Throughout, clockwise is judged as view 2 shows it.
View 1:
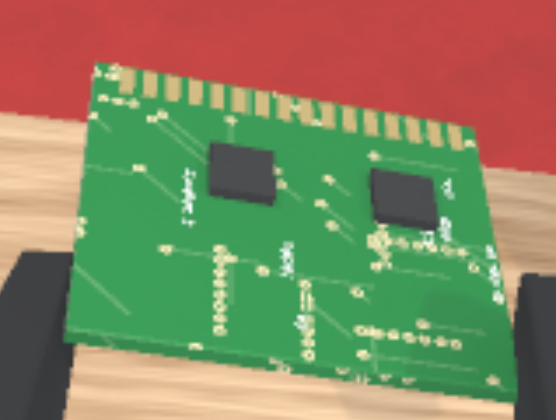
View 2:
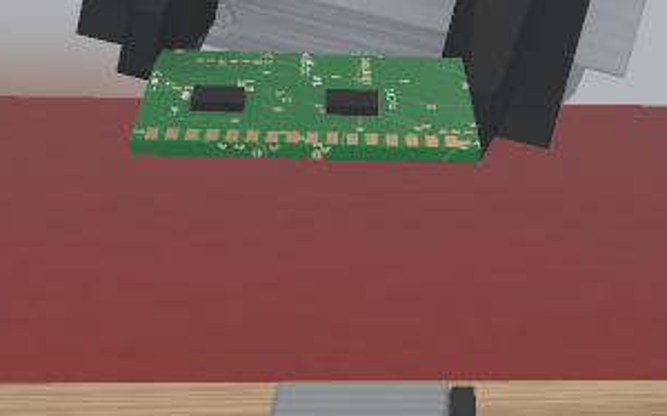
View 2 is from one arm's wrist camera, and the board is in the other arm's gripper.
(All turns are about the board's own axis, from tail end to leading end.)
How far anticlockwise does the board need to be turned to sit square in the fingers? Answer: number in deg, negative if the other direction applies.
-11
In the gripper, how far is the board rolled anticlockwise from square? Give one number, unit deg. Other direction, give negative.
11
